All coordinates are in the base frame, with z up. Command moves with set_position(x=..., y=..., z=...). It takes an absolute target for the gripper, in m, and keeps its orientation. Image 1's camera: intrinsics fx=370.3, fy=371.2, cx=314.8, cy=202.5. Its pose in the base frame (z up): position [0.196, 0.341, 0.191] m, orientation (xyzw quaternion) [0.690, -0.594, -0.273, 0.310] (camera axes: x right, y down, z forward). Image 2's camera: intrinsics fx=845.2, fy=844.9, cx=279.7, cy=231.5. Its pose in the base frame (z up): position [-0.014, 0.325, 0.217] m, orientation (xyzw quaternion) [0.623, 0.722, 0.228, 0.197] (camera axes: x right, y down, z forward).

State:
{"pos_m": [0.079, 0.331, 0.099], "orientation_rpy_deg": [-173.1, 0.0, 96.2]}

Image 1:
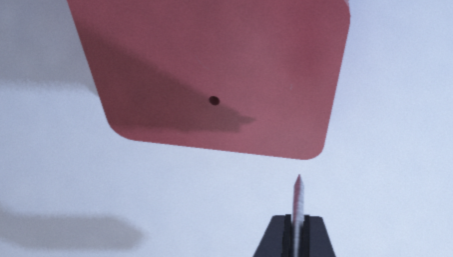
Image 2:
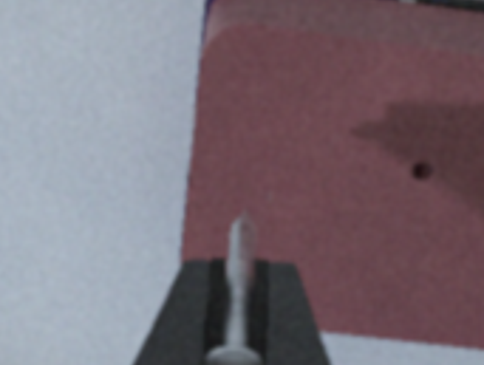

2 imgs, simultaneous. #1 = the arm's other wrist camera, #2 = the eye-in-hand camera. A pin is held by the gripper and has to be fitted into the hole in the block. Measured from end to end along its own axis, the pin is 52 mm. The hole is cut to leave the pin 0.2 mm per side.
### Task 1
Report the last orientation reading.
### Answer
[-173.1, 0.0, 96.2]

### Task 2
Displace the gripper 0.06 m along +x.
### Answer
set_position(x=0.139, y=0.331, z=0.099)

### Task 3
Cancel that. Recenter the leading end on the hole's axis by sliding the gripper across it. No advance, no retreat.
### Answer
set_position(x=0.085, y=0.375, z=0.099)
